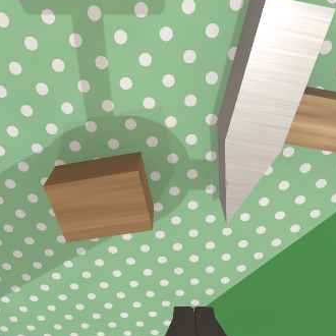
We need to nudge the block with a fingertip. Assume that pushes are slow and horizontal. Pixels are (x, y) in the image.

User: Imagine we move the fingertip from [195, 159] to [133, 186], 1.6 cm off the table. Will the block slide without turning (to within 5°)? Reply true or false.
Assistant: true
